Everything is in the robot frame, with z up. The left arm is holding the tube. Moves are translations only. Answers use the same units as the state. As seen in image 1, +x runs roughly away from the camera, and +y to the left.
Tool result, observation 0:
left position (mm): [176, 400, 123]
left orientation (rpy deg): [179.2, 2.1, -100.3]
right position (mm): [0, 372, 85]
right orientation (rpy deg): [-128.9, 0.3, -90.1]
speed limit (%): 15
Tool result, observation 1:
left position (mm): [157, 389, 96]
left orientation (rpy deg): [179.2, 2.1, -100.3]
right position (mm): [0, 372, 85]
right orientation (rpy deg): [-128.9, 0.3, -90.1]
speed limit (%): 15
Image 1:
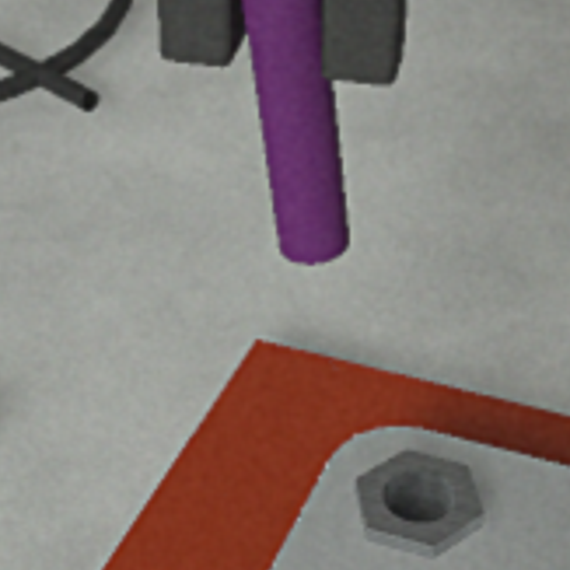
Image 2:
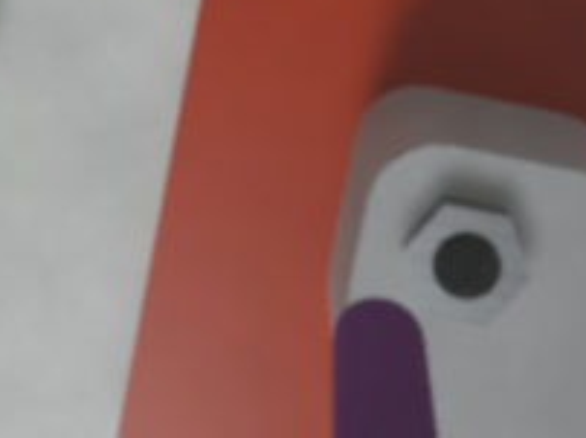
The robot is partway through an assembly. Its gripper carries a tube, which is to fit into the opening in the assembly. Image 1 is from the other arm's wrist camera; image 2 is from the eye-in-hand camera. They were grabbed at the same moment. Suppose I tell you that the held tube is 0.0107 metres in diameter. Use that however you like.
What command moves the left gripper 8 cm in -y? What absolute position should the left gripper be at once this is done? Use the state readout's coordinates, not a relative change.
[157, 309, 96]
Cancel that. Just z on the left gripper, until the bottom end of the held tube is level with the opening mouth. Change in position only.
[0, 0, -35]
